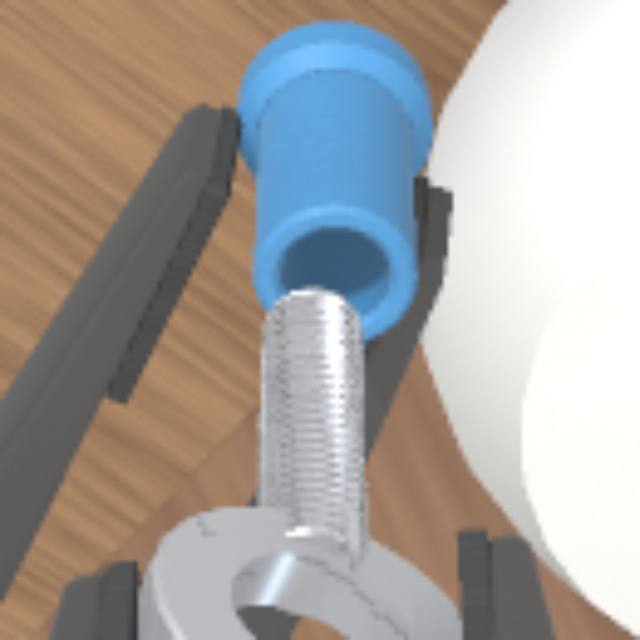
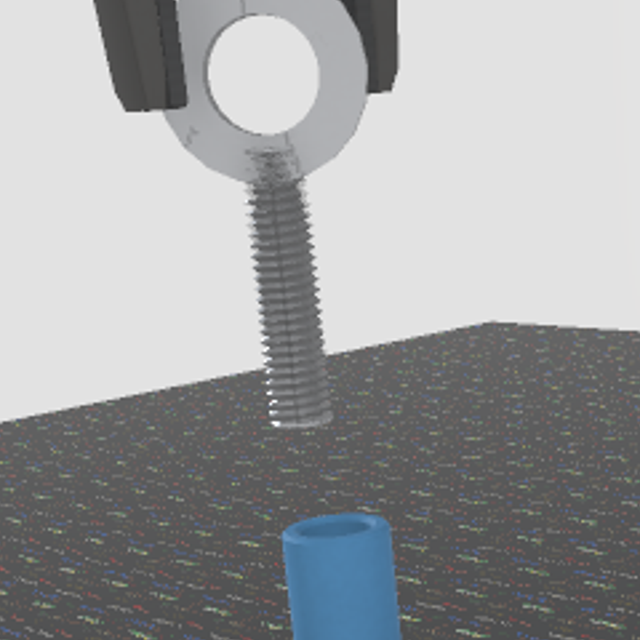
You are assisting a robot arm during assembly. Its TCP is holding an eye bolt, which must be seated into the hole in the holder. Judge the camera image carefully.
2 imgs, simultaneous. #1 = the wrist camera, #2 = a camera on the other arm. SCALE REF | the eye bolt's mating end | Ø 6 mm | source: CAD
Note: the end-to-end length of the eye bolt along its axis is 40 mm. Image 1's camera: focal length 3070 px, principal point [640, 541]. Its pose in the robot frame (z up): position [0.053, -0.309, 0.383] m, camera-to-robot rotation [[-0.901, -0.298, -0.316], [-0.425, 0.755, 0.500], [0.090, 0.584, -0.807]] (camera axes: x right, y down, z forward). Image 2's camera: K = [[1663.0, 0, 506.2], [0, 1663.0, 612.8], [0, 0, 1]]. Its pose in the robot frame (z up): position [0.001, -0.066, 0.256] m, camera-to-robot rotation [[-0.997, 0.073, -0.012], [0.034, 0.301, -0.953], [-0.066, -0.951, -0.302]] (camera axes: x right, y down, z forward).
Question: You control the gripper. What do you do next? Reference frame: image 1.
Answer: Shift the eye bolt 1.4 mm to the right and 2.4 mm away from the viewer. Then guide it straight in.
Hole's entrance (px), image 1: [335, 279]
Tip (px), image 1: [312, 328]
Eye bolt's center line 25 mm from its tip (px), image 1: [311, 577]
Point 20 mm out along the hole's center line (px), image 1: [337, 459]
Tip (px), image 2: [302, 422]
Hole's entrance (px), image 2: [335, 526]
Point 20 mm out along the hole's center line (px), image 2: [312, 312]
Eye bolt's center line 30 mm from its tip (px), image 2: [264, 85]
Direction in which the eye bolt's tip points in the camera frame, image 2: [0.07, 0.95, 0.30]
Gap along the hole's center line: 9.7 mm
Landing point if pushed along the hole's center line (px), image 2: [313, 523]
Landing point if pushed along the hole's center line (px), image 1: [313, 246]
